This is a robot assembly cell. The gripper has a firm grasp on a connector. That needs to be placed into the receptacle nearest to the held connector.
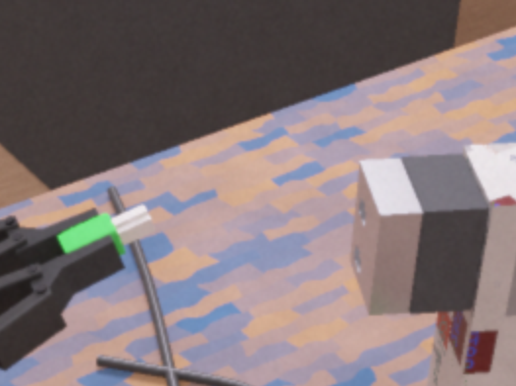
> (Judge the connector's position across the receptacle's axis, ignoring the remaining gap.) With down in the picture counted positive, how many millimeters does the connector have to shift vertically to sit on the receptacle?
3 mm

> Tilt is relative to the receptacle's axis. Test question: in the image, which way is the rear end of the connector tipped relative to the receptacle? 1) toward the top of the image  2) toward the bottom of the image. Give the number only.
2

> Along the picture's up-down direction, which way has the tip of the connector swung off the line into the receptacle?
Upward

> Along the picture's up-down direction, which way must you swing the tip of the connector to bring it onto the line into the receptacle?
Downward
